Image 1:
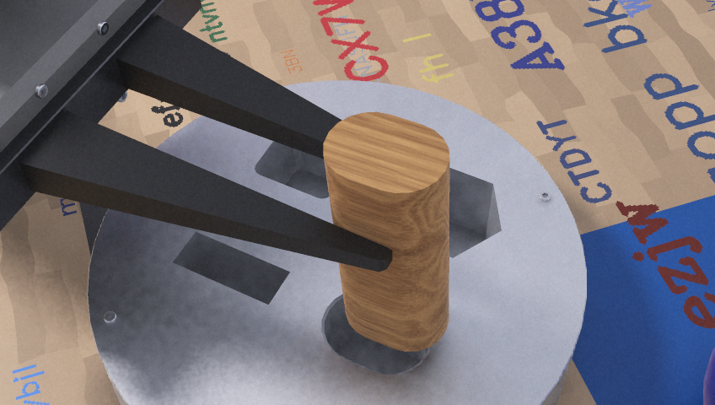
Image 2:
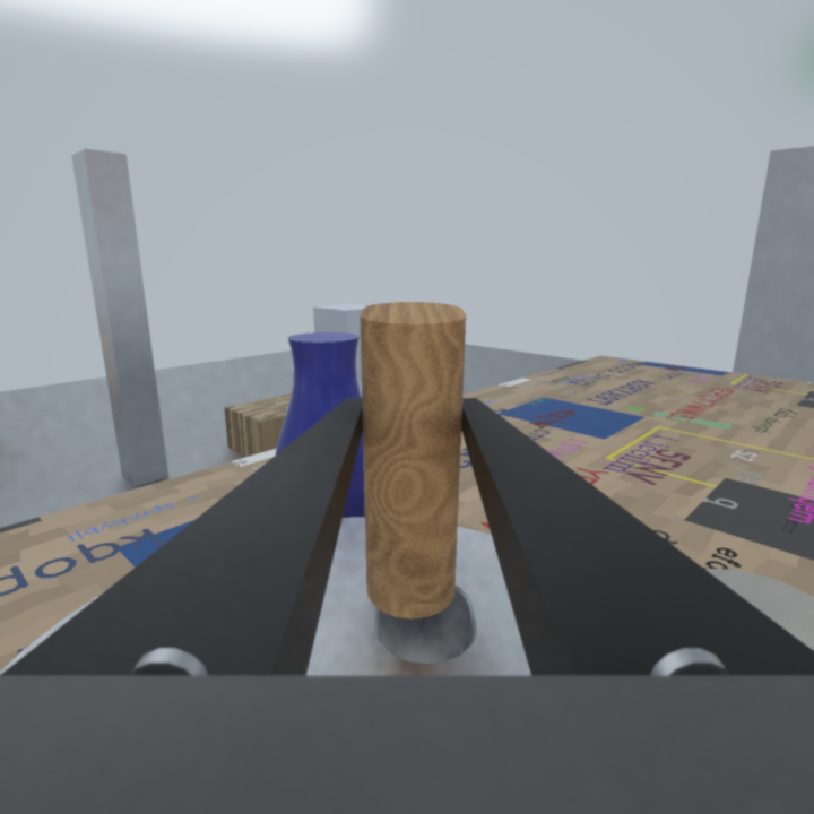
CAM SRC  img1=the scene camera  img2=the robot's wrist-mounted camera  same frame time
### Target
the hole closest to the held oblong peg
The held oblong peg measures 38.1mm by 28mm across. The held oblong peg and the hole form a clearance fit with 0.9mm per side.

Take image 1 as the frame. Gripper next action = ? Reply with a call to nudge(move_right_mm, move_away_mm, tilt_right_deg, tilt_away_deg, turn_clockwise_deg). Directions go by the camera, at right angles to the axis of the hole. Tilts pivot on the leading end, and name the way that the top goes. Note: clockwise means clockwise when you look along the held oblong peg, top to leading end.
nudge(-7.1, -1.6, 3, -1, 0)
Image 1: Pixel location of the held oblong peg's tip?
[396, 312]
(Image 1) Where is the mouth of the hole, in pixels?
[376, 330]
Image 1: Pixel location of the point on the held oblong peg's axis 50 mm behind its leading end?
[391, 227]
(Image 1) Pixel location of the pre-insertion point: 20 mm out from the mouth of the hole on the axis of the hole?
[377, 301]
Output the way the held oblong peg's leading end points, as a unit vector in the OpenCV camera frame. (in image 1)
[0.07, 0.64, 0.77]
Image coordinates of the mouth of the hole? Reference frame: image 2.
[424, 615]
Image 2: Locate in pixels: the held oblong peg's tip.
[410, 577]
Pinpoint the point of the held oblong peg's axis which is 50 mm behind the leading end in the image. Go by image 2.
[411, 435]
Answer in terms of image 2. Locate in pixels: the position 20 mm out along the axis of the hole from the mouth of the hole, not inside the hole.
[425, 560]
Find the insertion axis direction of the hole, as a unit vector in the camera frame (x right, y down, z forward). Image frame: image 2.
[0.00, 0.96, 0.27]
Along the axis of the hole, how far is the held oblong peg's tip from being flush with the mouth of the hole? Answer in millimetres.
10.0 mm
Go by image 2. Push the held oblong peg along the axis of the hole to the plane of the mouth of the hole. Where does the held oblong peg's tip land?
[410, 603]
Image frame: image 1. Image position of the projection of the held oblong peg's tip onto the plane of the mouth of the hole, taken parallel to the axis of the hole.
[396, 327]
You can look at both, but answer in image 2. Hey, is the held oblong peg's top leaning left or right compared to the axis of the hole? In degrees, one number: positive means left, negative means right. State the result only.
-0.3
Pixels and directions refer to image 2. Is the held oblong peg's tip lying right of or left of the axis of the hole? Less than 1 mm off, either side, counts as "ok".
left
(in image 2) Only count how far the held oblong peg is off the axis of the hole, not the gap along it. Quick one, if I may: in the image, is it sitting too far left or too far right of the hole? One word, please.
left
